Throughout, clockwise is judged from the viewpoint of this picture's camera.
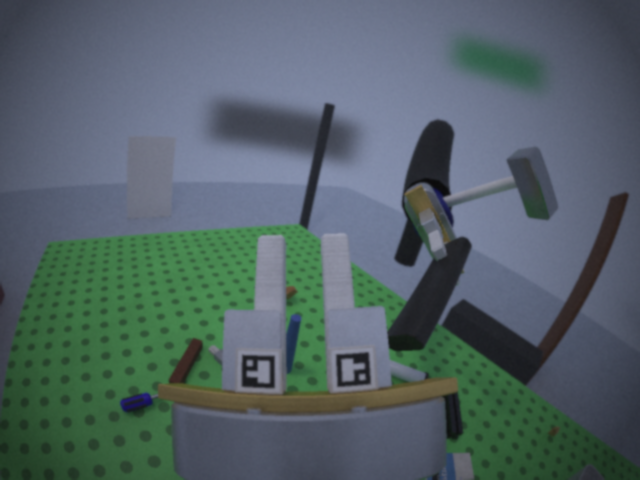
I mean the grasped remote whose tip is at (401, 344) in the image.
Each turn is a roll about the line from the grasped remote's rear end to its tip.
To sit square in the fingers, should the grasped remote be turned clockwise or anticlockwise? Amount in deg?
13° clockwise

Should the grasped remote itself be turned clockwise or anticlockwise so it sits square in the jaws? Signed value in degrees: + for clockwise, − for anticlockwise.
13
